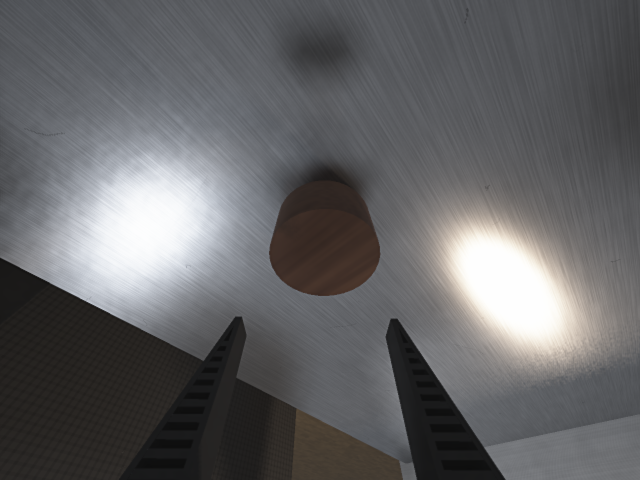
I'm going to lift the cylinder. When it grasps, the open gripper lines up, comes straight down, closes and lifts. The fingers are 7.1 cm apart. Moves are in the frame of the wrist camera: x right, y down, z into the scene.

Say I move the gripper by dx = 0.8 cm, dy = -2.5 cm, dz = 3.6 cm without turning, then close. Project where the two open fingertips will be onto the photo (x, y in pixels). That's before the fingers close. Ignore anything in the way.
(273, 267) and (385, 268)

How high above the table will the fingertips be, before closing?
2.4 cm

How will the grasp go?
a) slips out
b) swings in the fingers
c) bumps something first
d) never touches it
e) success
e
